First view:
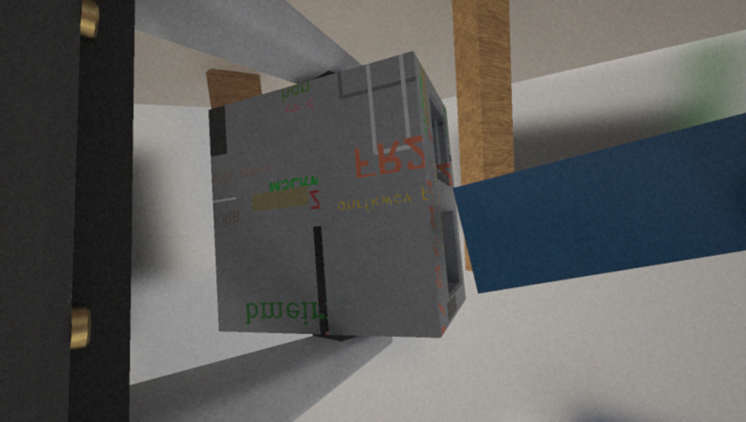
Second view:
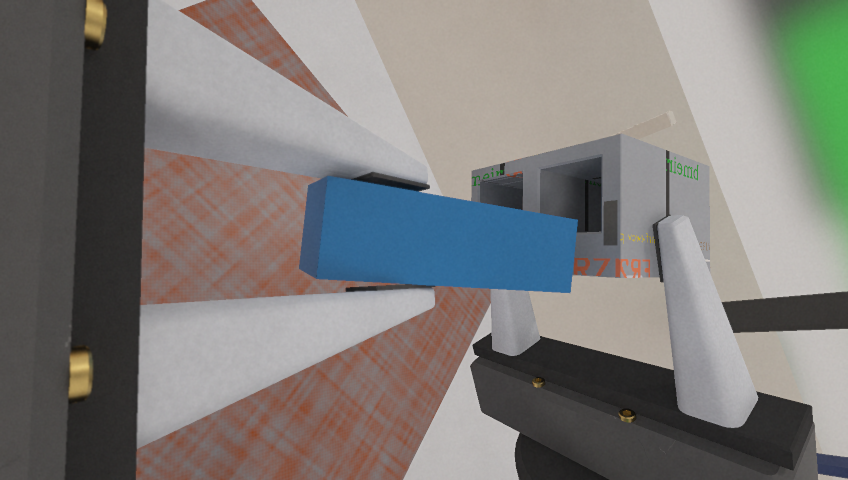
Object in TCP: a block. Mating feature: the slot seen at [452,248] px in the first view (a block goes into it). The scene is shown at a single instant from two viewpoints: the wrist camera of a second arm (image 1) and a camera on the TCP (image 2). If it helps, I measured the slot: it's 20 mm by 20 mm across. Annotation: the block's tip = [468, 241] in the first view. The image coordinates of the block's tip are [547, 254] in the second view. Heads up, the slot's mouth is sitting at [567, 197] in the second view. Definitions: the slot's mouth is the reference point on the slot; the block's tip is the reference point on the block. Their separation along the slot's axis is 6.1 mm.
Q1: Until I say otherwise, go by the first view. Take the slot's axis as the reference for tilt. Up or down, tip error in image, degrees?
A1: Down 8°
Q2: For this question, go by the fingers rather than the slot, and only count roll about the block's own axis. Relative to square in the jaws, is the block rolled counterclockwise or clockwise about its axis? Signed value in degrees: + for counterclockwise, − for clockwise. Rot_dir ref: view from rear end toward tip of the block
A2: -9
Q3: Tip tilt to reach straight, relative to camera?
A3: 3° away from the camera.
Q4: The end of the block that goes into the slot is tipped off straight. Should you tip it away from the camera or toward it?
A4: away
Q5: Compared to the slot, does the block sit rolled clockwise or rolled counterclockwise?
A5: clockwise
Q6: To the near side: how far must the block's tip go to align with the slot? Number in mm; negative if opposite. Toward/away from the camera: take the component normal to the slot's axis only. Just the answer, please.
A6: -16.3
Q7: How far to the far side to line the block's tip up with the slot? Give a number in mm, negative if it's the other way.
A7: 16.3
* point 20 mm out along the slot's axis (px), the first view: [539, 242]
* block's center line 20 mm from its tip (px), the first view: [578, 218]
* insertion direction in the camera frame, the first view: [-0.92, 0.11, 0.37]
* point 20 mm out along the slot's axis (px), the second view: [519, 189]
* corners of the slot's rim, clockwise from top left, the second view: [539, 169], [600, 156], [599, 231], [538, 234]
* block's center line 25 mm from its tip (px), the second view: [472, 245]
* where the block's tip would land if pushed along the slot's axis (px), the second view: [560, 254]
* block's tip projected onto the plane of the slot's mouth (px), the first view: [438, 243]
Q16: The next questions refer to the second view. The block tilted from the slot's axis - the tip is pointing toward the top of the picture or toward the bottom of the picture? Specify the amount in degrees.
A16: 2° down
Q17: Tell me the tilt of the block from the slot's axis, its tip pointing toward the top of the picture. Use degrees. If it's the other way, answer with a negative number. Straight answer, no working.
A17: -2
